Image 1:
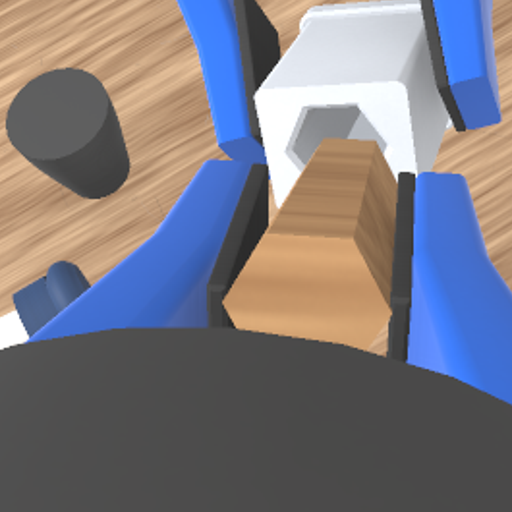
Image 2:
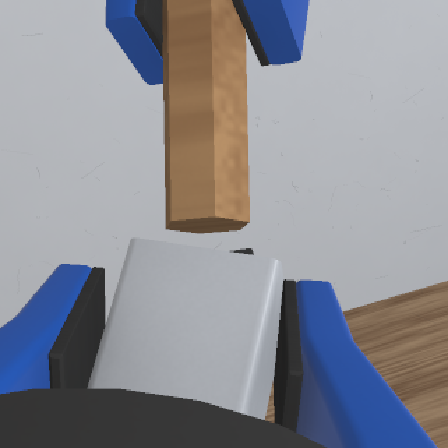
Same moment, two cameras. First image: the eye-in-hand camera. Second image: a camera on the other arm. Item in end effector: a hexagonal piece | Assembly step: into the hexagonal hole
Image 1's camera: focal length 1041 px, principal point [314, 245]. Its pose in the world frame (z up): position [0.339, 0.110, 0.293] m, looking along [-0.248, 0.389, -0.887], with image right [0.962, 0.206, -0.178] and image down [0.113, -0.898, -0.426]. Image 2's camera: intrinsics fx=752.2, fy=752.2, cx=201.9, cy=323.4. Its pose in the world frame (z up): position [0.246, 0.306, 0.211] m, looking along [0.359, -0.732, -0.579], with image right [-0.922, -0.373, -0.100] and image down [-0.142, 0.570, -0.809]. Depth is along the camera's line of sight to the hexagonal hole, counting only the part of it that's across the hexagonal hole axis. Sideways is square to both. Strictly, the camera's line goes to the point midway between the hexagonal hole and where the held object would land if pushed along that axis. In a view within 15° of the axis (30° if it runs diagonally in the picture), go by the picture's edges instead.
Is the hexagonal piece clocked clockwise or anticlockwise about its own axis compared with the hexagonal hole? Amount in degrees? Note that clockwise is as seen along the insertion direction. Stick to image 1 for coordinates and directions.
9° clockwise

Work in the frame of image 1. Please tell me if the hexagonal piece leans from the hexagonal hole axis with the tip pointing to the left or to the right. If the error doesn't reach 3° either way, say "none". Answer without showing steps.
none

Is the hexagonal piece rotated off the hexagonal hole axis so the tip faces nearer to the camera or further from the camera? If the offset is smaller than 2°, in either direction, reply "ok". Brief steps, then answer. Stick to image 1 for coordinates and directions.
Tip at [347, 183]
50 mm back along its center line: [323, 256]
If it were straight, that would be at [261, 364]
The difference has a component of 108.6 px nearer to the camera
At about 6.26 px/mm, that's 108.6 / 6.26 = 17.3 mm
Its rear end leans asin(17.3 / 50) = 20° that way, so its tip points further from the camera
Answer: further

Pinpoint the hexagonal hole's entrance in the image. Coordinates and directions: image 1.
[338, 150]

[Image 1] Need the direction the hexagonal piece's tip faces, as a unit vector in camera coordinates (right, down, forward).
[0.09, -0.23, 0.97]

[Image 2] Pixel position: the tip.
[207, 225]

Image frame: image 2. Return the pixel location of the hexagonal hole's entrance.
[213, 276]

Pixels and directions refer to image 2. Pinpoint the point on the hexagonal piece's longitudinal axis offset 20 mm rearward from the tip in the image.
[205, 124]

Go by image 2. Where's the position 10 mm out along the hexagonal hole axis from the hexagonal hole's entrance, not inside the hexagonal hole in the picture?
[225, 228]

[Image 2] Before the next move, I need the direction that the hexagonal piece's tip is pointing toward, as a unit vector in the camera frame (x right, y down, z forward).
[0.02, 1.00, -0.06]

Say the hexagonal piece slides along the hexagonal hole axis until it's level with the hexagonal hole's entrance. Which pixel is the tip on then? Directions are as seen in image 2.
[194, 275]

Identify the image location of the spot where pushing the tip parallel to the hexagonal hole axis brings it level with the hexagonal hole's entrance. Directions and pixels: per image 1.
[361, 155]

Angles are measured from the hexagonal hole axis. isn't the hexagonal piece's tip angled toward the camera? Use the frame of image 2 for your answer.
no

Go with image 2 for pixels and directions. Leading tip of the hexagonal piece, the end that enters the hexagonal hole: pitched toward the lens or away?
Away
